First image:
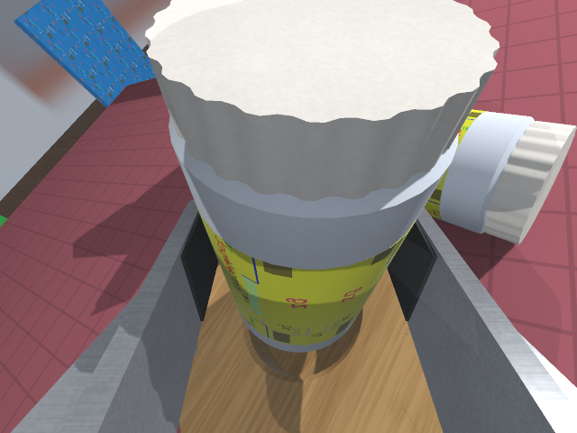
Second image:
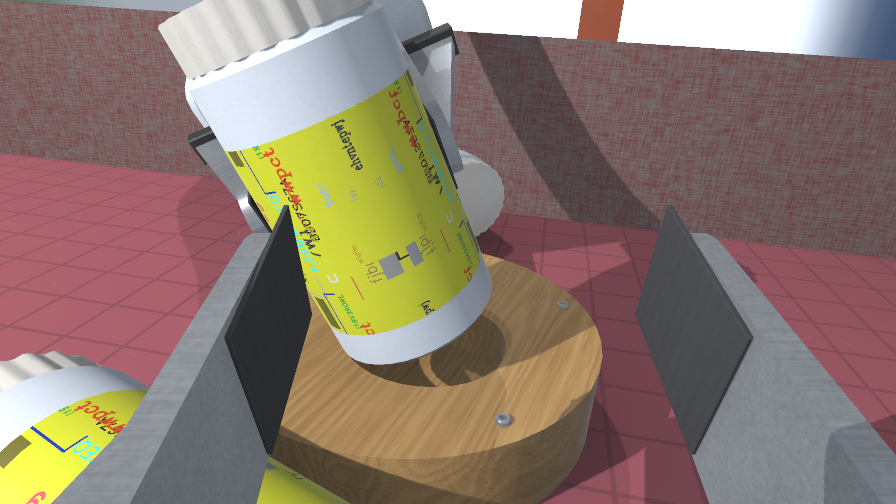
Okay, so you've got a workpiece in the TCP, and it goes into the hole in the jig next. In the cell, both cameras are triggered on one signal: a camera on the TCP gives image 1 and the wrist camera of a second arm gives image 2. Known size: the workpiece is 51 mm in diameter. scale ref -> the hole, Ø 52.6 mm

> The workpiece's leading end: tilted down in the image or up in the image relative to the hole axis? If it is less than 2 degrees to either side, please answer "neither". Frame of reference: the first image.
neither

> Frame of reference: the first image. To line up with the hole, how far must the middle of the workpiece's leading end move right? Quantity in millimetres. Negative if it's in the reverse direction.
-5

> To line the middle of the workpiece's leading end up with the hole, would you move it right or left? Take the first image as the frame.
left

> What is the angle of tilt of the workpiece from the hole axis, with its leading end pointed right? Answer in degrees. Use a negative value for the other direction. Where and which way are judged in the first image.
-25

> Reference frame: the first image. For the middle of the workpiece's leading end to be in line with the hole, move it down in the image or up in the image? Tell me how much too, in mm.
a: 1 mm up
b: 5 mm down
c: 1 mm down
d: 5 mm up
b
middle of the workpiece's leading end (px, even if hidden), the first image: (297, 286)
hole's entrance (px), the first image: (298, 307)
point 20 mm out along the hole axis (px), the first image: (278, 292)
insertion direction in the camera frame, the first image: [0.42, 0.55, 0.73]
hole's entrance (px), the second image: (428, 333)
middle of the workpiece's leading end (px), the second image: (417, 311)
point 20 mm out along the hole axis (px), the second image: (431, 280)
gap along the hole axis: 12 mm
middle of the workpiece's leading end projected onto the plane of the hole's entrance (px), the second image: (416, 342)
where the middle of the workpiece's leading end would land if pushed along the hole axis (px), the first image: (307, 295)

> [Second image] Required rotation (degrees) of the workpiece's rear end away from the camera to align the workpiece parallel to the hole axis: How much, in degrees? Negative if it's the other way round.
5
